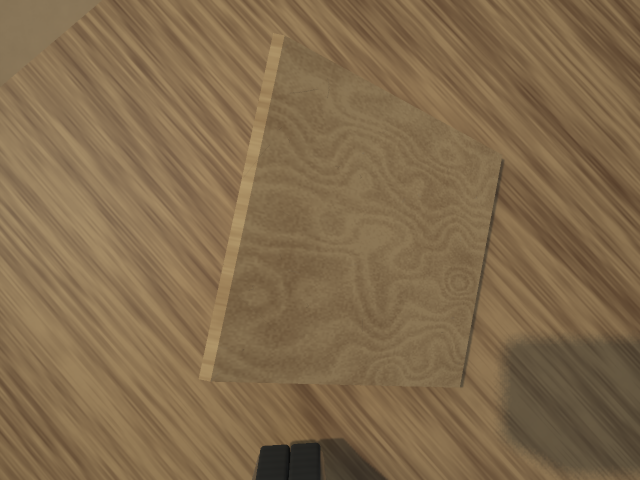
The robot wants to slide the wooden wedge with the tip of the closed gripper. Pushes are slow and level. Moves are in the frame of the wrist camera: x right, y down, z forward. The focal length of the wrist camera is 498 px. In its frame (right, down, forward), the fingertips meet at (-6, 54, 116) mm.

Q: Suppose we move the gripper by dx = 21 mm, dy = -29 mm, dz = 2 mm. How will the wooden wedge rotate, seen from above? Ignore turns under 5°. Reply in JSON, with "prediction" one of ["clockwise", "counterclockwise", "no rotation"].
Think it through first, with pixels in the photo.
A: The push goes from (292, 472) to (381, 347).
In the photo, it goes mostly up.
The center of mass is at (343, 237).
The push's line passes right of the center of mass.
Pushing up, right of the center of mass, turns it counterclockwise.
Answer: {"prediction": "counterclockwise"}
